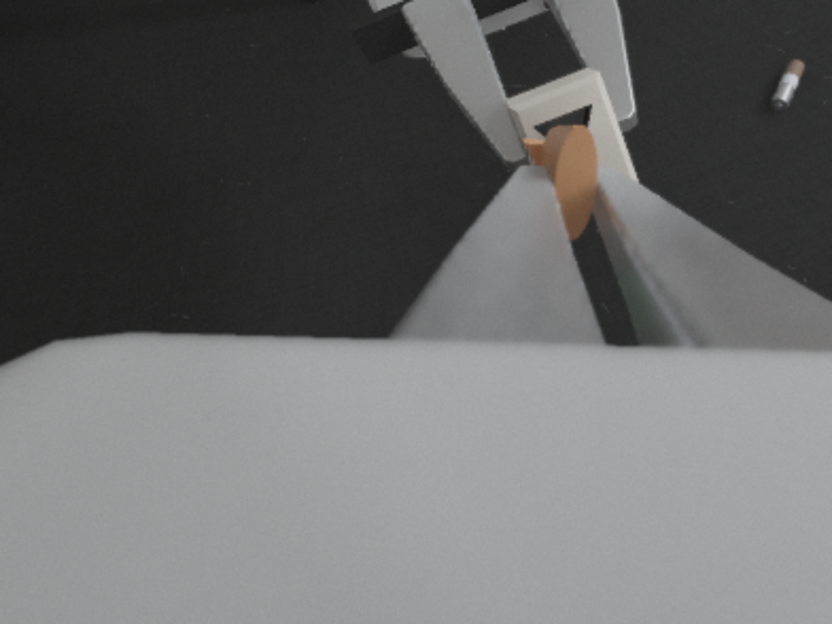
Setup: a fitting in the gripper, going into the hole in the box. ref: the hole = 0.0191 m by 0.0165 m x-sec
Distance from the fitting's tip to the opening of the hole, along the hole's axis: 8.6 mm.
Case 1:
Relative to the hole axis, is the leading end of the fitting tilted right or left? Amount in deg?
3° left
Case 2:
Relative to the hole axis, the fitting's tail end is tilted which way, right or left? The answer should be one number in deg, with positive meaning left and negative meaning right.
-3
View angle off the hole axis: 12°
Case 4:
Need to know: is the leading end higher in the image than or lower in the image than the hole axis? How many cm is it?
0.53 cm lower
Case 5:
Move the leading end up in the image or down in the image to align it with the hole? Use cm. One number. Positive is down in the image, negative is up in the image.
-0.53
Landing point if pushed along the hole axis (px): (544, 150)
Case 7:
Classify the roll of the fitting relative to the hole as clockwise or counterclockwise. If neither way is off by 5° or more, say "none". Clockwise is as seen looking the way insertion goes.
Clockwise
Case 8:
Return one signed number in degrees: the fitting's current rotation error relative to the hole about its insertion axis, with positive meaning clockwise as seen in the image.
26
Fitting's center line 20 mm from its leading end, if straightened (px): (554, 171)
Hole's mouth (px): (568, 132)
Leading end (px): (547, 155)
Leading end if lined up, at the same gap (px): (572, 137)
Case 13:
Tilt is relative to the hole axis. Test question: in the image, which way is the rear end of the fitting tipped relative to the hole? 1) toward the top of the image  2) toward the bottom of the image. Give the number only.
1
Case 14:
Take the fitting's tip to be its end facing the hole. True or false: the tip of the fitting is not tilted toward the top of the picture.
True
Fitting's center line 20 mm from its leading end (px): (558, 166)
